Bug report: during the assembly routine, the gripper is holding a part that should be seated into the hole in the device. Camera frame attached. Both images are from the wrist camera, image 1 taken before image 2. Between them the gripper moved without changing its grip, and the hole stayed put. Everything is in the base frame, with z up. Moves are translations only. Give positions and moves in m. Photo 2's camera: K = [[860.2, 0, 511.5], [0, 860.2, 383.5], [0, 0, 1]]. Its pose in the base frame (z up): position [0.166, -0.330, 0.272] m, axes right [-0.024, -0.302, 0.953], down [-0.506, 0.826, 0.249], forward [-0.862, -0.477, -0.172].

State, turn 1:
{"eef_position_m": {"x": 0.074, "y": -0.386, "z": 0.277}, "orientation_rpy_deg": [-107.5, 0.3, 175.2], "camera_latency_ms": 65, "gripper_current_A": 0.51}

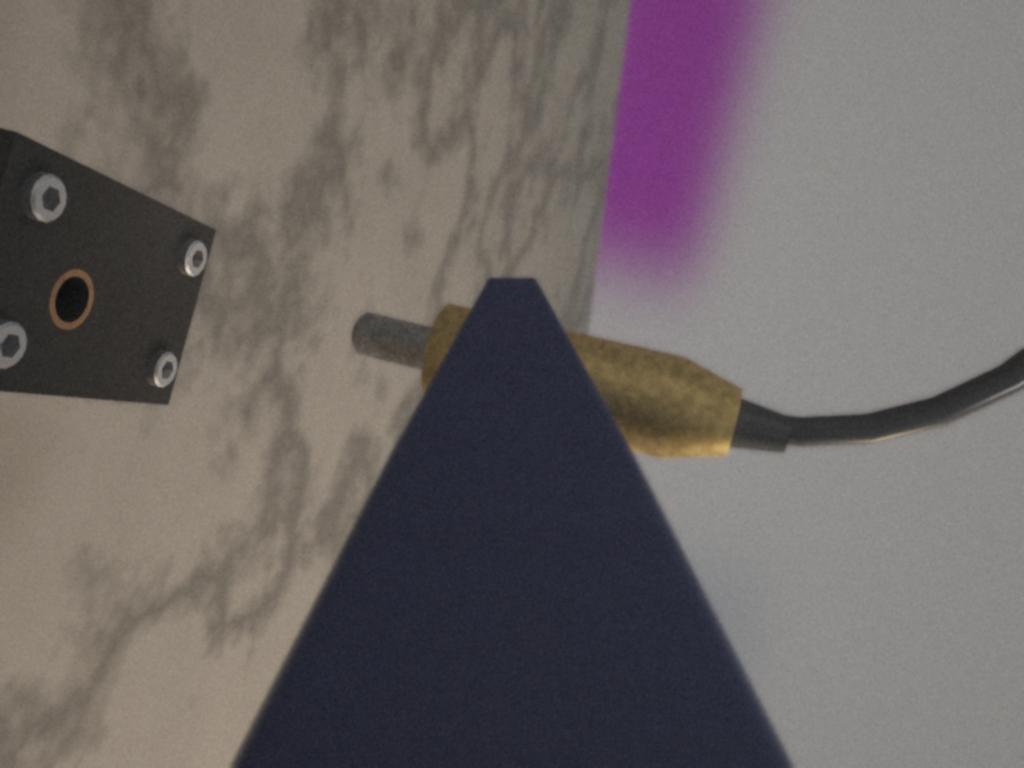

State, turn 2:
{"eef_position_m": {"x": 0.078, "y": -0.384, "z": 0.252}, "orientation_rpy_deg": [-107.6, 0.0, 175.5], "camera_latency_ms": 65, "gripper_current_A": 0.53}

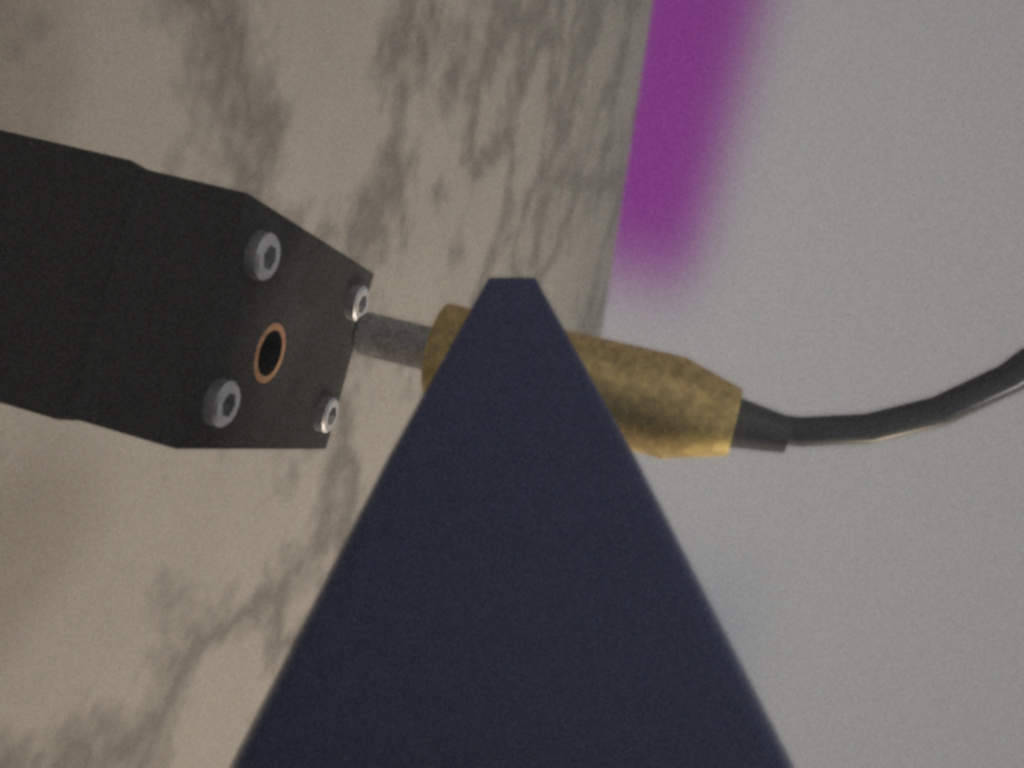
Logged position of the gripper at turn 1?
{"x": 0.074, "y": -0.386, "z": 0.277}

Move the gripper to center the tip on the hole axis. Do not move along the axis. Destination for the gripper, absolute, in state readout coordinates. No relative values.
{"x": 0.079, "y": -0.378, "z": 0.252}
